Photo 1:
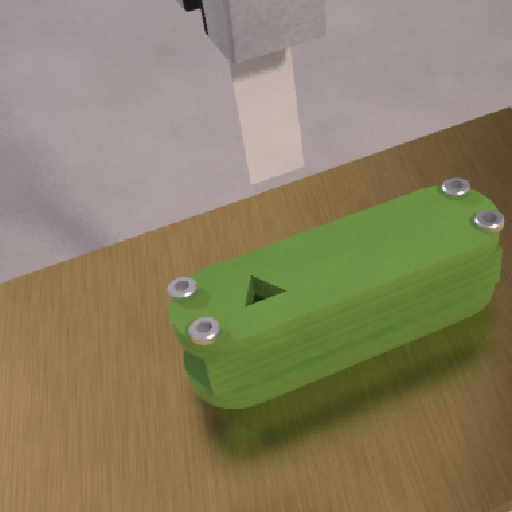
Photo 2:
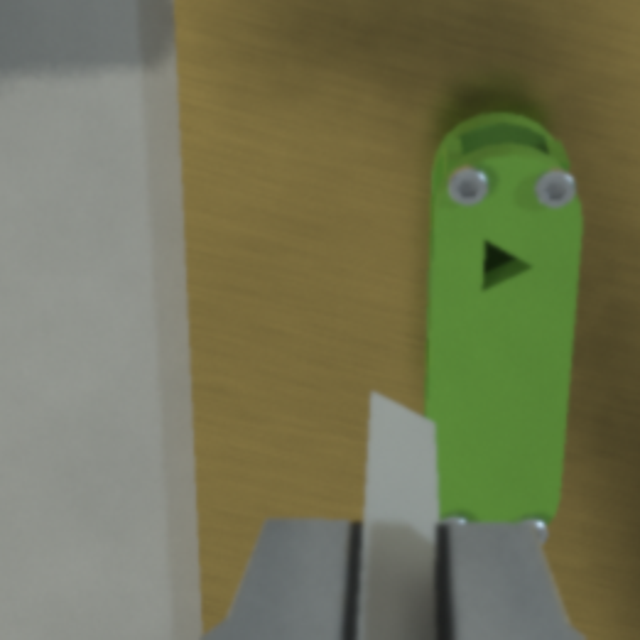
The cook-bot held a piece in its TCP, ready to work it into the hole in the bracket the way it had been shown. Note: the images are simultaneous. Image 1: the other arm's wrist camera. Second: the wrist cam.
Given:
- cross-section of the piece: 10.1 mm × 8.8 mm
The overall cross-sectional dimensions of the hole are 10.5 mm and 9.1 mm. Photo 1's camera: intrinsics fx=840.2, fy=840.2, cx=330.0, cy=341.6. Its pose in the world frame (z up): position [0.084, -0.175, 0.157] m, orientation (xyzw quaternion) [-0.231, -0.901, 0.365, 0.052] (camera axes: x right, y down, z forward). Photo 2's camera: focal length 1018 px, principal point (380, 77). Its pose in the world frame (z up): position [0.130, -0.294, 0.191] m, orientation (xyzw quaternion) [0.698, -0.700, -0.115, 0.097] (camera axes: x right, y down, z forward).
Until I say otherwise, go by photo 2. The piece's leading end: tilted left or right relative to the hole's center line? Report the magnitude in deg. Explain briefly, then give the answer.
Leading end at (392, 422)
30 mm back along its center line: (388, 592)
If it were straight, that would be at (388, 592)
The difference has a component of 0.0 px left
At about 9.11 px/mm, that's 0.0 / 9.11 = 0.0 mm
Its rear end leans asin(0.0 / 30) = 0° that way
So: 0°
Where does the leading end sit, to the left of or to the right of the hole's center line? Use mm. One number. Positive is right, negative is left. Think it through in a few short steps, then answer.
Leading end at (392, 422), hole at (500, 266)
Gap along the axis ≈ 44.8 mm
Pushed straight in, it lands at (395, 267)
Its miss has a component of 104.3 px left
Scale that way ≈ 5.58 px/mm
Offset = 104.3 / 5.58 = 18.7 mm
So: -18.7
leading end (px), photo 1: (271, 167)
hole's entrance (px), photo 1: (260, 290)
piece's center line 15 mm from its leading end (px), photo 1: (259, 90)
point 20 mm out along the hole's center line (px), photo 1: (248, 221)
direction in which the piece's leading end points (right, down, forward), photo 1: [0.07, 0.68, 0.73]
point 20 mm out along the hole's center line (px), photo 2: (511, 325)
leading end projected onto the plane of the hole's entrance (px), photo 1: (297, 341)
